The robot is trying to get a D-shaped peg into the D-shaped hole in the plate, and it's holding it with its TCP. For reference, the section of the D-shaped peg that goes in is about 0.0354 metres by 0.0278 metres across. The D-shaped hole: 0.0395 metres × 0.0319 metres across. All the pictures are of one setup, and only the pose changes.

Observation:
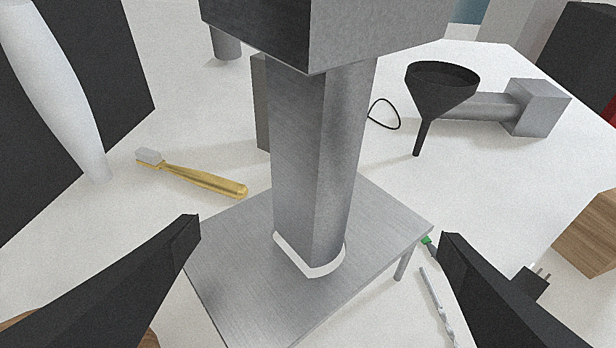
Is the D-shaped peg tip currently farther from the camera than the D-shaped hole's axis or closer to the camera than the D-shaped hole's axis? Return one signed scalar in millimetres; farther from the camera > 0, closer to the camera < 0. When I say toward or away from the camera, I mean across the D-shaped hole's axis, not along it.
0.0

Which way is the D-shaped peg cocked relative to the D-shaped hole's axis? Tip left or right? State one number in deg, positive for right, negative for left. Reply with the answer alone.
0

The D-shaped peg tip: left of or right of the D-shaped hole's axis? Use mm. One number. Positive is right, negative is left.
0.0
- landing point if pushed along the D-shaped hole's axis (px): [307, 242]
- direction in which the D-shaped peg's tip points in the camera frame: [-0.04, 0.77, 0.64]

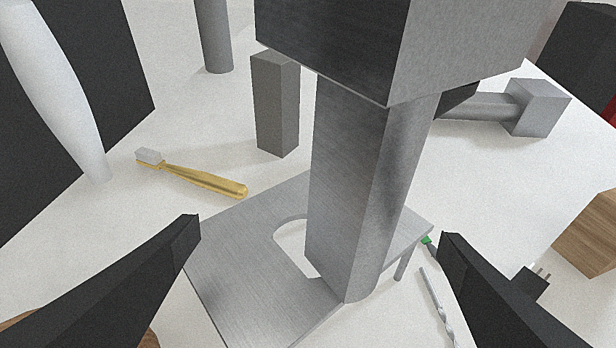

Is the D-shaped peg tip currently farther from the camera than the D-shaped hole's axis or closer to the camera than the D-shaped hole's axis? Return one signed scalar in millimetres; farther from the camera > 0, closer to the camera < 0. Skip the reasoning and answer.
-12.8

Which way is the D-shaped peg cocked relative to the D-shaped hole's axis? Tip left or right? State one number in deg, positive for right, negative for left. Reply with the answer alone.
0

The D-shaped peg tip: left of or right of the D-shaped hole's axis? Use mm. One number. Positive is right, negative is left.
17.0
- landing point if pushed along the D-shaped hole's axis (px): [339, 269]
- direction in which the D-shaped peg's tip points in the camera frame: [-0.05, 0.79, 0.61]

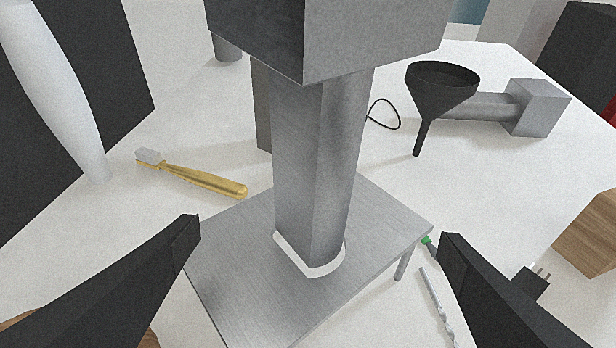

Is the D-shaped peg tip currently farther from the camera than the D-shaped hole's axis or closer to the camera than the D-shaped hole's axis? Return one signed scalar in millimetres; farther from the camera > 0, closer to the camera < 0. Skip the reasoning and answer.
2.3

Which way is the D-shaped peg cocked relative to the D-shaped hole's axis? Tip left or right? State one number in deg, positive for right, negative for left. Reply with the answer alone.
0

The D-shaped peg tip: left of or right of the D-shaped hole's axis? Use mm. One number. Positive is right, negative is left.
0.1
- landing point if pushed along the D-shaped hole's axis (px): [307, 238]
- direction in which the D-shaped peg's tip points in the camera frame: [-0.04, 0.77, 0.64]

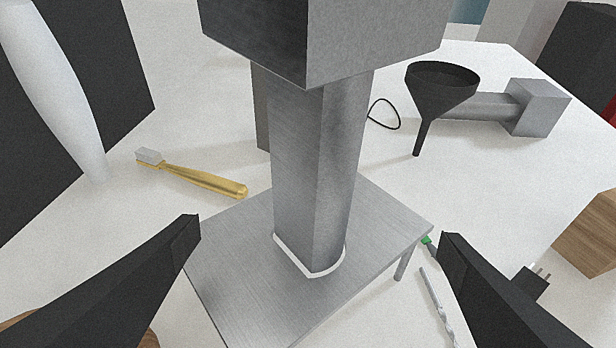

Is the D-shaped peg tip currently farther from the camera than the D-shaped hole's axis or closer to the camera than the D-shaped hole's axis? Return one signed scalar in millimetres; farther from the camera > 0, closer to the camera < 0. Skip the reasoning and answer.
-0.5

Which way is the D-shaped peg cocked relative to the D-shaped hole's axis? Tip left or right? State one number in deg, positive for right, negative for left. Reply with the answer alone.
0

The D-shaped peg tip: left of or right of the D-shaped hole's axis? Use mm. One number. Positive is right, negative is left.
0.4
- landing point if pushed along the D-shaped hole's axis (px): [307, 243]
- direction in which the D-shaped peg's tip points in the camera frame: [-0.03, 0.77, 0.64]

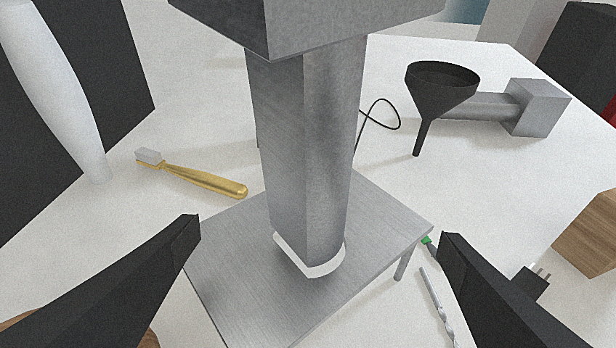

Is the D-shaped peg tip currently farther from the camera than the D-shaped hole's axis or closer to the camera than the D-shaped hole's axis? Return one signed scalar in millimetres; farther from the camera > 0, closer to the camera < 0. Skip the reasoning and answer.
-3.8

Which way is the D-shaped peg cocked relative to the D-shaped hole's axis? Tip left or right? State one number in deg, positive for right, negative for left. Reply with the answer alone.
3

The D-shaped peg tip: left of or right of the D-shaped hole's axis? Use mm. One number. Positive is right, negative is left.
-0.9
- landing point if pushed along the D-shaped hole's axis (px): [304, 248]
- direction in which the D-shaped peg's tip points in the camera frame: [0.01, 0.74, 0.68]

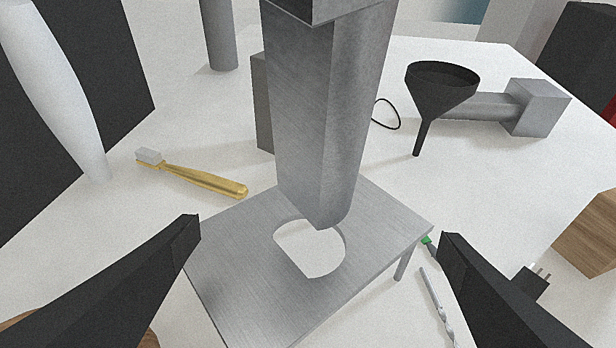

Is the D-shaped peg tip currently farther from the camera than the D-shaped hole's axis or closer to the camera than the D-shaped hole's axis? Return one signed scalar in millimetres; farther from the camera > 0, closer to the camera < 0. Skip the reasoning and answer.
8.0

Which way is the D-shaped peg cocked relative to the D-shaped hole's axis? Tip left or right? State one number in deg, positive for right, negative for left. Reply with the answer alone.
1

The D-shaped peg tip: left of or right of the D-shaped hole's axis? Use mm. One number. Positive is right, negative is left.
1.6
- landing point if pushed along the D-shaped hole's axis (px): [311, 230]
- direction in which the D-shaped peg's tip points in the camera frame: [-0.02, 0.63, 0.78]

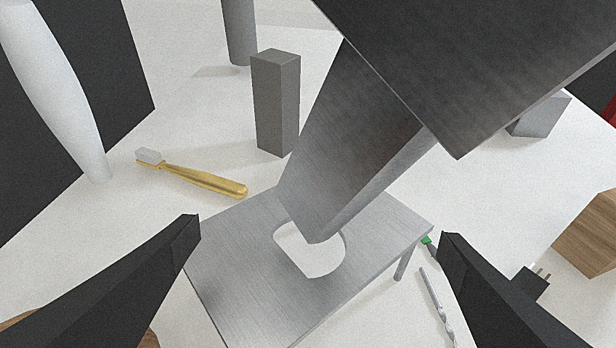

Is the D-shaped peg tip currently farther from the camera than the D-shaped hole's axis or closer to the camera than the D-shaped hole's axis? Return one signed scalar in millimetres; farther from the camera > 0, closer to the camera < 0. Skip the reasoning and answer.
6.1

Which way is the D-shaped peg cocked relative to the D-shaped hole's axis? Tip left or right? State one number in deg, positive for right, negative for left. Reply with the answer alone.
-16

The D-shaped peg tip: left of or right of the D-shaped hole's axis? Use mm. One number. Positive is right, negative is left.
-1.1
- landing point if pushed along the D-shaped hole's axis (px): [305, 233]
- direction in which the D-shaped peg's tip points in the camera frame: [-0.29, 0.49, 0.82]

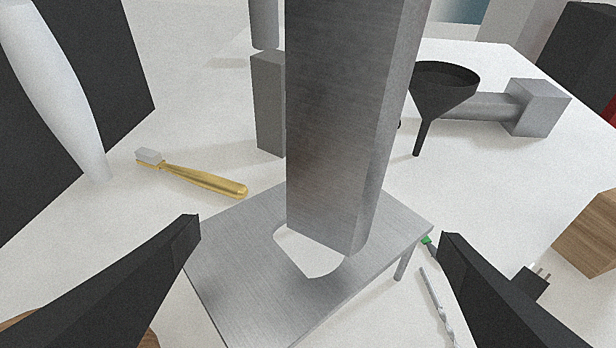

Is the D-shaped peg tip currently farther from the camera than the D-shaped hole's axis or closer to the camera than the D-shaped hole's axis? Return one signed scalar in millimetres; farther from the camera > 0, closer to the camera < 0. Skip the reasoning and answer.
-7.8

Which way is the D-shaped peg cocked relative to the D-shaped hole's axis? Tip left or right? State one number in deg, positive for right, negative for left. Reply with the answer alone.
0

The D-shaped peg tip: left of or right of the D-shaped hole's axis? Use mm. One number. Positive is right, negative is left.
8.7
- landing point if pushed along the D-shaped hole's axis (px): [323, 257]
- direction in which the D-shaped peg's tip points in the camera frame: [-0.04, 0.77, 0.64]
